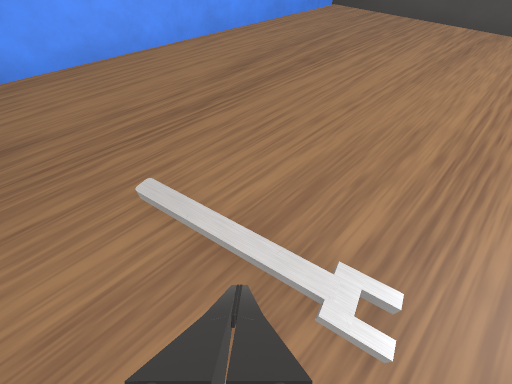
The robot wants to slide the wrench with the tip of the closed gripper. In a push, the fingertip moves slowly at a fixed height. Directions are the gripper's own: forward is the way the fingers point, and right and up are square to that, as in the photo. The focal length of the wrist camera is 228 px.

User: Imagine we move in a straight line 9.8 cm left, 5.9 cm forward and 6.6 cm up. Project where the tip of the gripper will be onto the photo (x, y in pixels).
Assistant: (140, 193)

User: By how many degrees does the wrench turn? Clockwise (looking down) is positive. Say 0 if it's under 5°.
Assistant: 0

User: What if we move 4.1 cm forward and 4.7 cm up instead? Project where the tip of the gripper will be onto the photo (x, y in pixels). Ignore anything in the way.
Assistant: (242, 216)
